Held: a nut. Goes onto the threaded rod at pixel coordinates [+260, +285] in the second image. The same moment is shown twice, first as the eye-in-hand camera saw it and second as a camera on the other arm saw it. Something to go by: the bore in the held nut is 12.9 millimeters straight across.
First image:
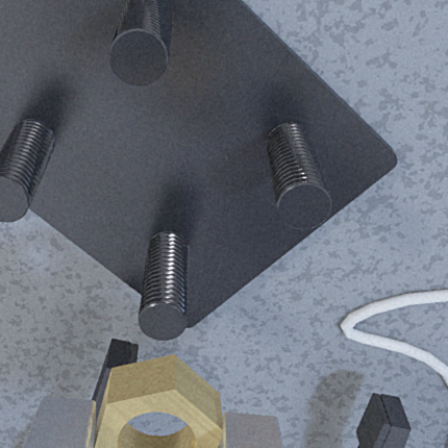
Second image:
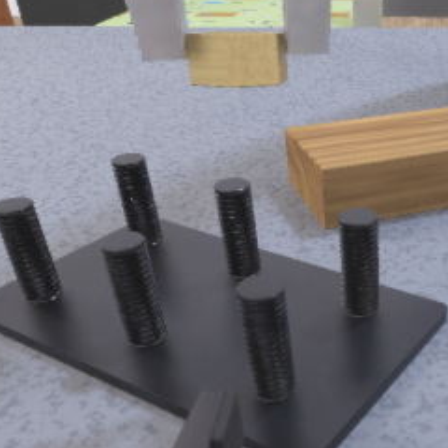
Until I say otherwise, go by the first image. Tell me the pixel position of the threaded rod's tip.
(162, 323)

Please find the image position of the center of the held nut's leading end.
(158, 405)

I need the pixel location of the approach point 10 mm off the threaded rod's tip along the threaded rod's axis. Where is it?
(159, 351)

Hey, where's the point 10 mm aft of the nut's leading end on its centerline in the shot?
(156, 444)

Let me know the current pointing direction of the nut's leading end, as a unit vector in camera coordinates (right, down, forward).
[0.03, -0.36, 0.93]

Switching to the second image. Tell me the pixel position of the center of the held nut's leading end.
(241, 83)

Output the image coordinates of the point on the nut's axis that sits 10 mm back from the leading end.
(236, 34)

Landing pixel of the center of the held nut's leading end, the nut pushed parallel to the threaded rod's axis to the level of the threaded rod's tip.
(262, 252)

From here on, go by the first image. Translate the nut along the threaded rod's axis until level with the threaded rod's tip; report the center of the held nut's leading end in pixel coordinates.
(169, 265)

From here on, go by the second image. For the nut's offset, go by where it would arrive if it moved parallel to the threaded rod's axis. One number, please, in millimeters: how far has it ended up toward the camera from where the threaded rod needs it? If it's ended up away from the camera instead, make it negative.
-16.6 mm

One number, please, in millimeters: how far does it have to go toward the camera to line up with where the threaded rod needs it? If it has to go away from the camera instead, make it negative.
+16.6 mm

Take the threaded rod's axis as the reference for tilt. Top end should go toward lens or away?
toward

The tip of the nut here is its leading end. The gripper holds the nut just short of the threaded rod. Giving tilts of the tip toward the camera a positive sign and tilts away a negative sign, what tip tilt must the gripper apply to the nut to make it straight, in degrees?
-8.6°

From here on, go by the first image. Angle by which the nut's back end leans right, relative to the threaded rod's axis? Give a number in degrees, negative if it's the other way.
+1.7
